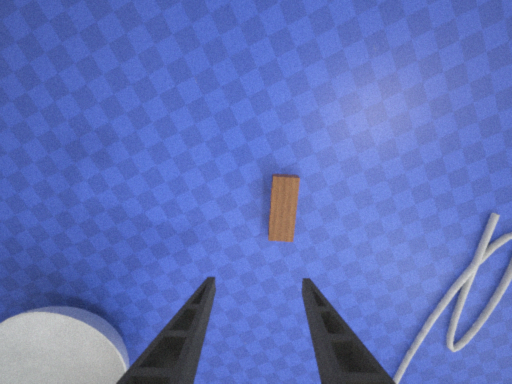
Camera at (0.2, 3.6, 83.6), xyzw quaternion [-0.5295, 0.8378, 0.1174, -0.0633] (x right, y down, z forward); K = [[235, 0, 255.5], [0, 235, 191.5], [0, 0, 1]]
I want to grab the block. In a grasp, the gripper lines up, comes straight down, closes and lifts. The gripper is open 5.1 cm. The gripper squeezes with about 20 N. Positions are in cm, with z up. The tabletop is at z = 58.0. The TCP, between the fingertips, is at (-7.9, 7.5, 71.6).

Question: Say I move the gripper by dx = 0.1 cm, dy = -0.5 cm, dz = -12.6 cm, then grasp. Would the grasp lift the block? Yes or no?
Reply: No

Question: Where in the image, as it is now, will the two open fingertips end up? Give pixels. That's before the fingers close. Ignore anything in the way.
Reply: (239, 208) and (286, 208)

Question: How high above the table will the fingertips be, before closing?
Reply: 1.0 cm

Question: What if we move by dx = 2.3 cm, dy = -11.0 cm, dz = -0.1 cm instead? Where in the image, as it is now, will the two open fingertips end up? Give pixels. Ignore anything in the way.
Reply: (383, 169) and (484, 170)

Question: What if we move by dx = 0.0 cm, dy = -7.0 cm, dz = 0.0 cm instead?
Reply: (326, 238) and (419, 240)
